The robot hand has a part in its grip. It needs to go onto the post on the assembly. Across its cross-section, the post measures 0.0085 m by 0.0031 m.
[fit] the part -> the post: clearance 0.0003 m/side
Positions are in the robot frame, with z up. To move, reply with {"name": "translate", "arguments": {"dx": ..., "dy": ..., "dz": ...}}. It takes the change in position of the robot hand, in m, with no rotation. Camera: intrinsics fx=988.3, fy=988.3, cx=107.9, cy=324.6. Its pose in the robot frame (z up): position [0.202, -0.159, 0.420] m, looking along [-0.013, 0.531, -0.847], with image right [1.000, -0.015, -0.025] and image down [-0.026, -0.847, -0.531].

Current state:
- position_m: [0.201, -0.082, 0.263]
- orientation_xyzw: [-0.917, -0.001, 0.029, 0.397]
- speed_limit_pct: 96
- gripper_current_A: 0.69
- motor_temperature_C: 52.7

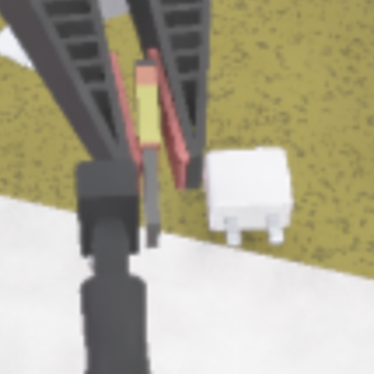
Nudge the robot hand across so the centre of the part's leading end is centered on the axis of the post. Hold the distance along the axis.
{"name": "translate", "arguments": {"dx": 0.010, "dy": -0.001, "dz": -0.019}}
